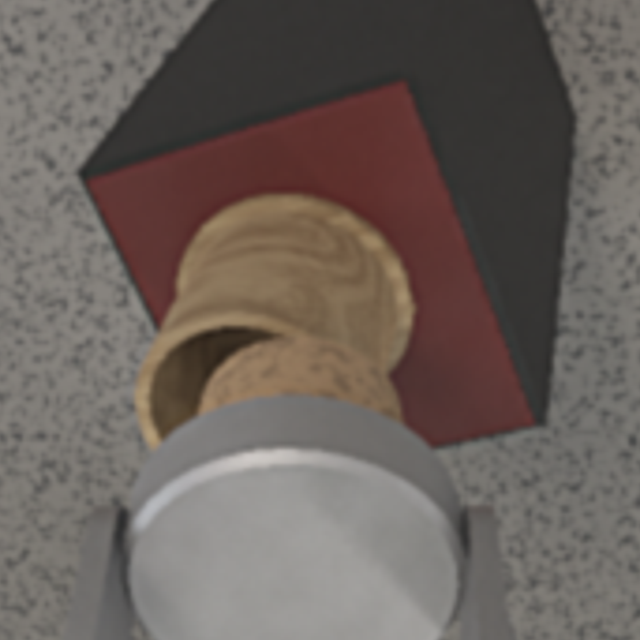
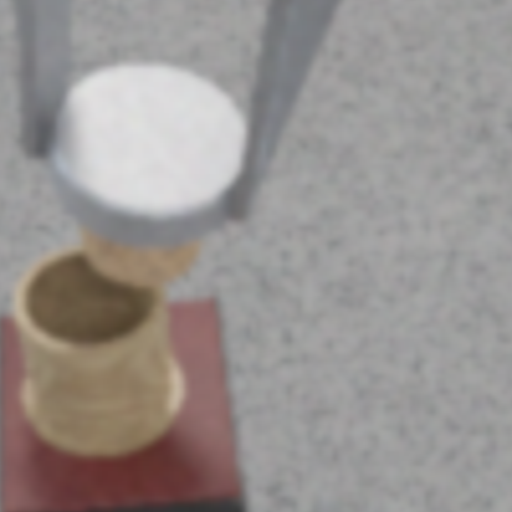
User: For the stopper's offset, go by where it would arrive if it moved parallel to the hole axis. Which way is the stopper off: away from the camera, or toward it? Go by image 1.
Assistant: toward
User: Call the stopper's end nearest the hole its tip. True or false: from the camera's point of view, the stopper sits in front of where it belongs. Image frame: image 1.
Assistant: True
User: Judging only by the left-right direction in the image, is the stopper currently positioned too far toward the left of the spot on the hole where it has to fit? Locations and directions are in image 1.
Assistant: No
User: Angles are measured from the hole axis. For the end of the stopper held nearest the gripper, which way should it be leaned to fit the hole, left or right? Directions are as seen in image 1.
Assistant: left
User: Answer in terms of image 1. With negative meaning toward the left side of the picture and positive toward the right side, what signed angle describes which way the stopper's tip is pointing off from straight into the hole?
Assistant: -10.4°
